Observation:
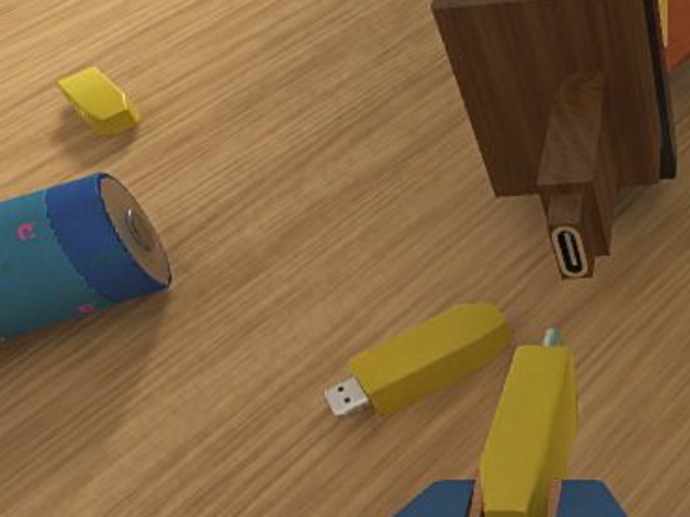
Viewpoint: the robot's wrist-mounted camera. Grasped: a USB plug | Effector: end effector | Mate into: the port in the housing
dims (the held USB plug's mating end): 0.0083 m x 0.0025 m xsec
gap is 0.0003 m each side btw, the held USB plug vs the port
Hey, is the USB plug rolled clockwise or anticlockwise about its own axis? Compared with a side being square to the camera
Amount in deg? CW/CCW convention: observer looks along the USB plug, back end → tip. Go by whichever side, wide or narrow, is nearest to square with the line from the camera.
anticlockwise, 19 degrees

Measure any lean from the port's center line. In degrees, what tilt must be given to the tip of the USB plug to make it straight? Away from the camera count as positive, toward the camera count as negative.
-11°

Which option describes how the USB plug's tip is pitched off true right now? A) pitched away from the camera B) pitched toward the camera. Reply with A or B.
A

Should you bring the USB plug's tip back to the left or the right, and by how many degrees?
The left, 4°

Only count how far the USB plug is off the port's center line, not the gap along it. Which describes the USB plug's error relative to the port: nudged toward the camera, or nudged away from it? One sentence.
It's nudged toward the camera.

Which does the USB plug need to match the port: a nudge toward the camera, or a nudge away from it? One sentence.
It needs a nudge away from the camera.
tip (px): (556, 351)
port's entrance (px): (570, 252)
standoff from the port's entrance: 23.6 mm
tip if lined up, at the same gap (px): (555, 354)
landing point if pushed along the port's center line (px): (571, 249)
